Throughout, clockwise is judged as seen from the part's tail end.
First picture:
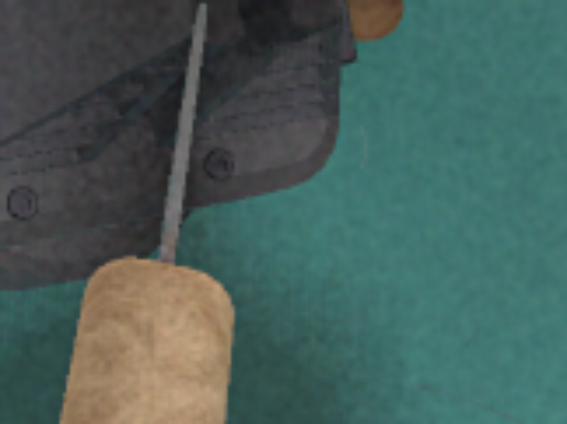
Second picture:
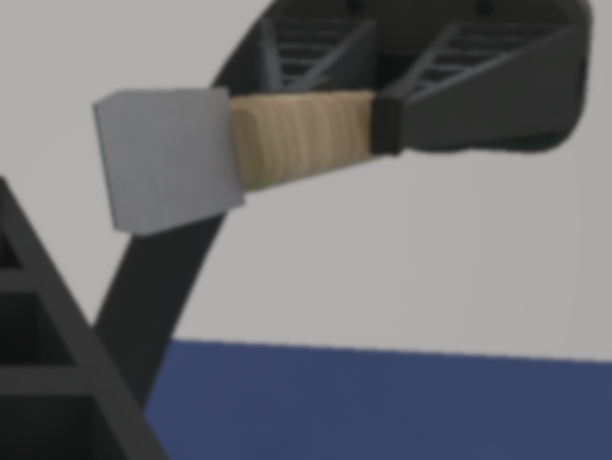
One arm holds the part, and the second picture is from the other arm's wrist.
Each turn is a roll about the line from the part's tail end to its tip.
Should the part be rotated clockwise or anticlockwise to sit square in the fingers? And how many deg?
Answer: Anticlockwise, 13 degrees

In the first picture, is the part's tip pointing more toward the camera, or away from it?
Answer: Away
